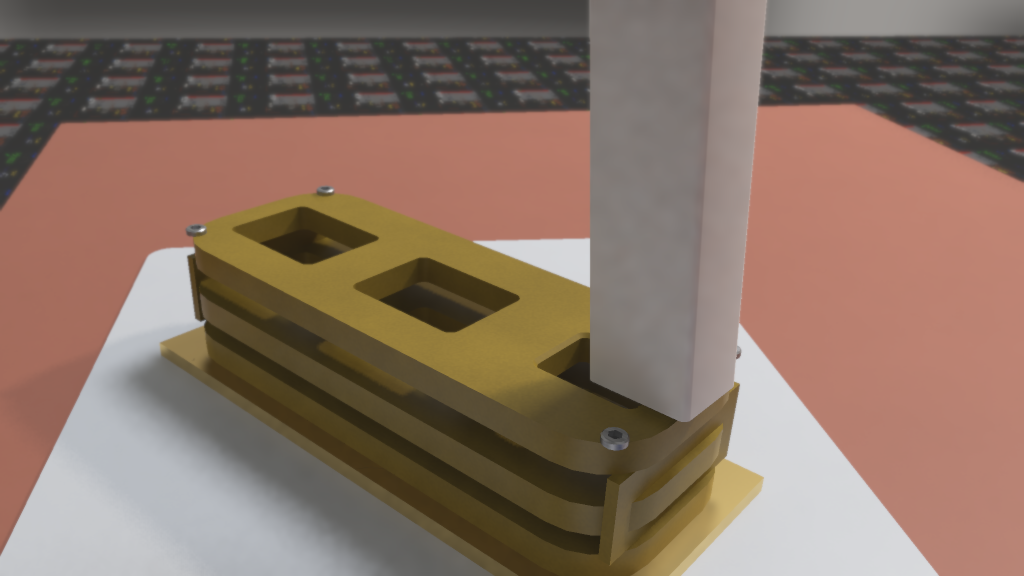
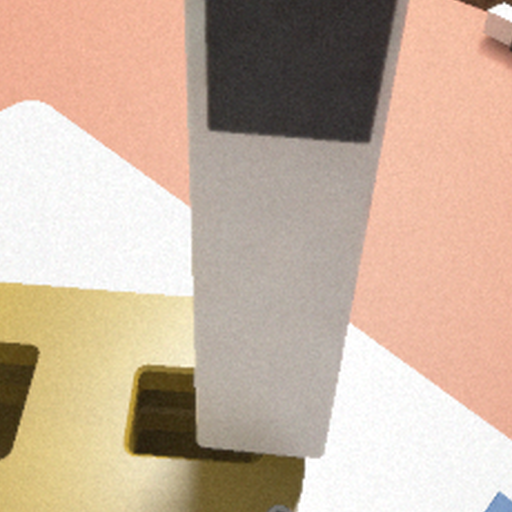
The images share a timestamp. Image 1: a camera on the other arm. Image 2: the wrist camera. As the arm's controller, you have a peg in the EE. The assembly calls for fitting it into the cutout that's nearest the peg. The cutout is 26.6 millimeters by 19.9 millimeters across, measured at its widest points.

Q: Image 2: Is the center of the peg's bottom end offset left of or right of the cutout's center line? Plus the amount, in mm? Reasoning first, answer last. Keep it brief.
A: Tip at [263, 408], cutout at [196, 411]
Gap along the axis ≈ 2.4 mm
Pushed straight in, it lands at [262, 415]
Its miss has a component of 66.1 px right
Scale that way ≈ 4.72 px/mm
Offset = 66.1 / 4.72 = 14.0 mm
Final answer: right, 14.0 mm
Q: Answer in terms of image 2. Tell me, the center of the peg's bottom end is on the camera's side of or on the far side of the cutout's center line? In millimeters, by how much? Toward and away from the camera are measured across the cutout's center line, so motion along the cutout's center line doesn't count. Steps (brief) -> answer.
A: Image 2: tip at [263, 408], cutout at [196, 411]
Image 1: tip at [660, 381], cutout at [606, 367]
Let g be the gap along the axis, d the offset away from image 2's camera, and s the offset to the right in image 2
s ≈ 14.0 mm
In image 2 it looks 1.6 mm out along the axis: 0.54 g + 0.84 d - 0.06 s = 1.6
In image 1 it looks -1.6 mm out along the axis: 0.86 g + 0.42 d - 0.3 s = -1.6
Solving: g = 2.3 mm, d = 1.4 mm
Final answer: far side, 1.4 mm
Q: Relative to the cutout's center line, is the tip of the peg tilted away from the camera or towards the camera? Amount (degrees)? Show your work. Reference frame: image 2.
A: If it were straight, the peg would be seen about 34° from end-on
It's seen about 30° from end-on
Its upper end leans 34 - 30 = 4° towards the camera, so its tip points away from the camera
Final answer: away, 4 deg
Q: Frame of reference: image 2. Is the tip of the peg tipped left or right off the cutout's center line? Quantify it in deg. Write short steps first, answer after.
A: Tip at [263, 408]
50 mm back along its center line: [275, 251]
If it were straight, that would be at [293, 240]
The difference has a component of 16.3 px left
At about 5.88 px/mm, that's 16.3 / 5.88 = 2.8 mm
Its upper end leans asin(2.8 / 50) = 3° that way, so its tip points right
Final answer: right, 3 deg
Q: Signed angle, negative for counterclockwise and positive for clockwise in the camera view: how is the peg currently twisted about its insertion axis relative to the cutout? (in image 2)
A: 4°
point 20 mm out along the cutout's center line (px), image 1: [614, 289]
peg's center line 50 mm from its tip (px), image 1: [670, 163]
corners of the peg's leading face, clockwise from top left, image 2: [208, 362], [326, 374], [325, 459], [195, 446]
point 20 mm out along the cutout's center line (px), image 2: [201, 353]
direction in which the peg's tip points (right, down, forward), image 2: [-0.03, 0.76, 0.65]
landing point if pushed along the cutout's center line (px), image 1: [659, 390]
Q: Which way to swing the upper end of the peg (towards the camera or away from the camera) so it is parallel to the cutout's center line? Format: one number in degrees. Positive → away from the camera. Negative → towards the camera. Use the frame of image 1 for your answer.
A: 1
